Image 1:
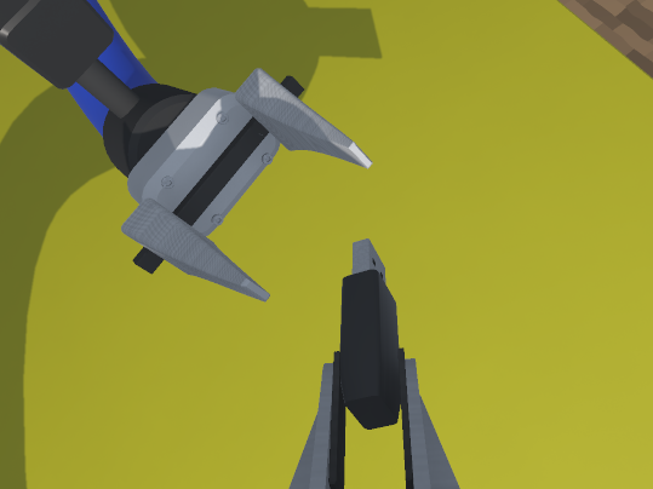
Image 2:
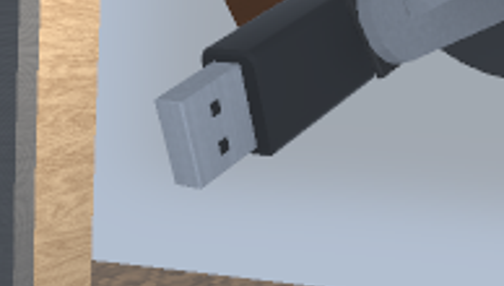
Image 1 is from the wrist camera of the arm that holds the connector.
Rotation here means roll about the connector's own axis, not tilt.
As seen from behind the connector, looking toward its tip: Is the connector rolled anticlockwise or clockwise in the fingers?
Anticlockwise
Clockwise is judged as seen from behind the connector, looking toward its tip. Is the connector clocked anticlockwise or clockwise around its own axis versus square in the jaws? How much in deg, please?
Anticlockwise, 18°
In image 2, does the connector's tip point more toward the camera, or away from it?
Toward
